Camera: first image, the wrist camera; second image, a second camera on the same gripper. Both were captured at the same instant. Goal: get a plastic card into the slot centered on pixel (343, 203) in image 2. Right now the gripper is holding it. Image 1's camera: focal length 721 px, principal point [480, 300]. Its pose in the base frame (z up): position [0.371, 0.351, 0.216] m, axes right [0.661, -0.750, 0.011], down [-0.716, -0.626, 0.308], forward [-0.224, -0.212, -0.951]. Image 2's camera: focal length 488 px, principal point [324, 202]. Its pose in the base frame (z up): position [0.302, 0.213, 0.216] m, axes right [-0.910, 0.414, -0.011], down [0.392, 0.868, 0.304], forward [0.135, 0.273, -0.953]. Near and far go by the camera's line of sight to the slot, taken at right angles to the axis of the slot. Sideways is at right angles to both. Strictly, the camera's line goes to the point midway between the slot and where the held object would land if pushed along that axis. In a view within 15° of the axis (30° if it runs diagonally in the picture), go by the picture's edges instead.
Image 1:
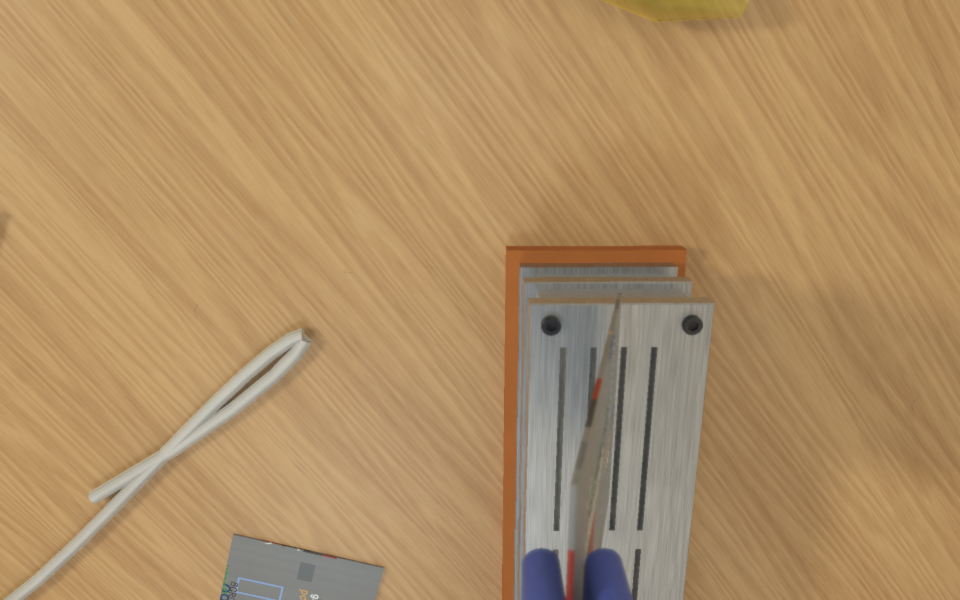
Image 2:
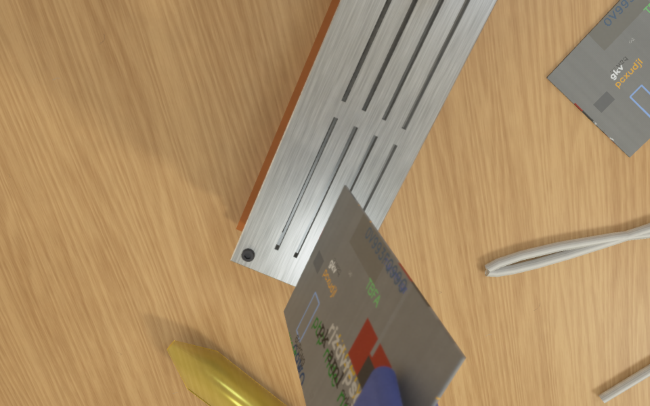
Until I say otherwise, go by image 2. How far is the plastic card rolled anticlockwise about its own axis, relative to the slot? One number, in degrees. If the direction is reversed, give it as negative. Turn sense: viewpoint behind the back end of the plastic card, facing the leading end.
0
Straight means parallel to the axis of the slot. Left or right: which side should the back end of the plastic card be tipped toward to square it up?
Left
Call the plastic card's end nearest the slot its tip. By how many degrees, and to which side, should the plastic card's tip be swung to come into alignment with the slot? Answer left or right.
13 degrees, right
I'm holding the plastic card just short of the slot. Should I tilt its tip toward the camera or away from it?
Away from the camera.
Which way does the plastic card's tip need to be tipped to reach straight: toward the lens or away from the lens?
Away from the lens, by 7°.
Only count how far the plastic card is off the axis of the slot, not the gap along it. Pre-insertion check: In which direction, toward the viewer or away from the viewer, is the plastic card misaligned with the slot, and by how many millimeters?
Away from the viewer, 14.9 mm
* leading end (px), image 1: [613, 398]
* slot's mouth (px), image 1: [588, 443]
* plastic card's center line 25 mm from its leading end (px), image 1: [604, 446]
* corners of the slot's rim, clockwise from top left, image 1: [590, 350], [596, 349], [587, 528], [581, 528]
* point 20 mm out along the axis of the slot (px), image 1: [601, 484]
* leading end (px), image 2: [313, 251]
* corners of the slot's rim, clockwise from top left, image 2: [373, 136], [377, 138], [316, 264], [312, 262]
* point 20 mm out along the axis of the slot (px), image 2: [344, 221]
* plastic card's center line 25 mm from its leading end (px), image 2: [329, 290]
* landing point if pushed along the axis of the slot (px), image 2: [314, 240]
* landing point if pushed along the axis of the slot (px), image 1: [606, 381]
